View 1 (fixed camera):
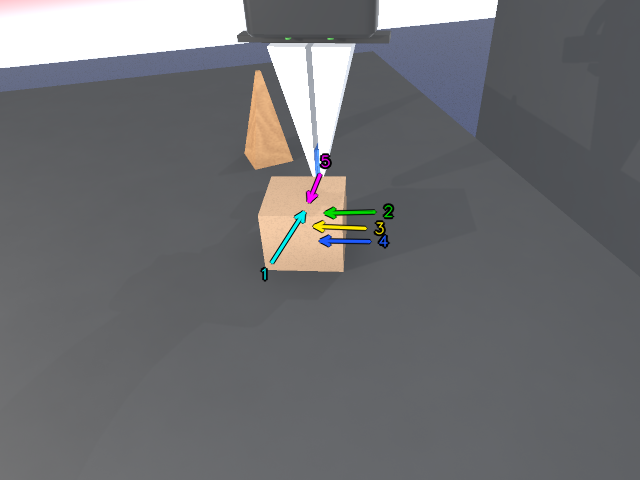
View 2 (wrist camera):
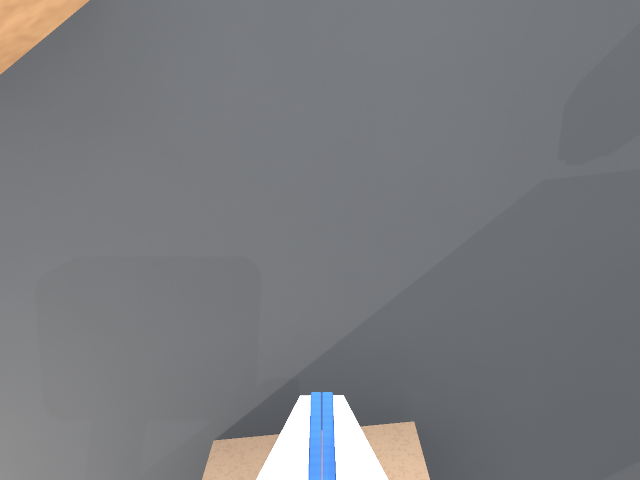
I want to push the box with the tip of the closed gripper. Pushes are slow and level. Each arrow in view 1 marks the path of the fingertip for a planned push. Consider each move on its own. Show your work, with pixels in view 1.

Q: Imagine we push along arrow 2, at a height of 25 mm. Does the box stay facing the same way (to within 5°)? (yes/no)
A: Center of mass: [306, 222]
Path: [374, 212] to [326, 213]
Looking along the push, its line passes 18 mm right of the center of mass.
Pushing on the right turns it counterclockwise.
Answer: no

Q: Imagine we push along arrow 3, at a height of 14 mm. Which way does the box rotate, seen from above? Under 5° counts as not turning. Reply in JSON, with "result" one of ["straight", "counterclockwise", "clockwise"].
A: Center of mass: [306, 222]
Path: [365, 228] to [314, 226]
Looking along the push, its line passes 16 mm right of the center of mass.
Pushing on the right turns it counterclockwise.
Answer: {"result": "counterclockwise"}
